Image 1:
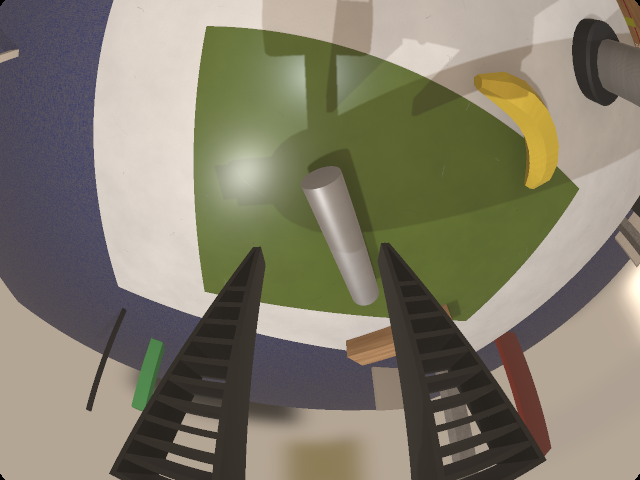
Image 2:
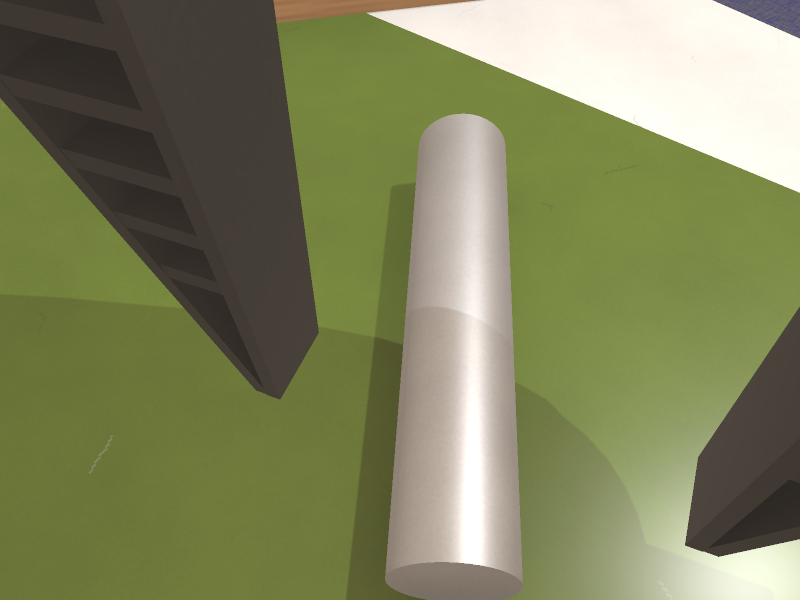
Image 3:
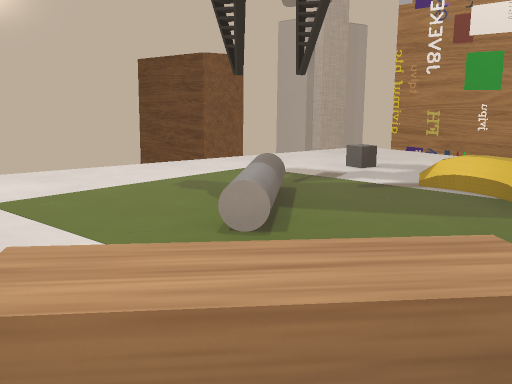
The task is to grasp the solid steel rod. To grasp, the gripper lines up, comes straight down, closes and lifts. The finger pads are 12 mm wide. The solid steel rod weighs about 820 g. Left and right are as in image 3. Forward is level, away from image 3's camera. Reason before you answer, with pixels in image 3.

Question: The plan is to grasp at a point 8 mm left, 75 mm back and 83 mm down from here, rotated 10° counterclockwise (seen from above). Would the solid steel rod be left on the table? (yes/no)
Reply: Open fingertips: [223, 188] and [293, 192]
Their height above the table: 11 mm
Way in: clear.
The fingers overlap it by 19 mm from their tips.
Width at the pads: 31 mm
Once gripped, the pads press on it about 10° from head-on.
Weight: about 820 g
Center of mass: [258, 185], 1 mm horizontally from the middle of where it's gripped
The pads can hold that.
Answer: no
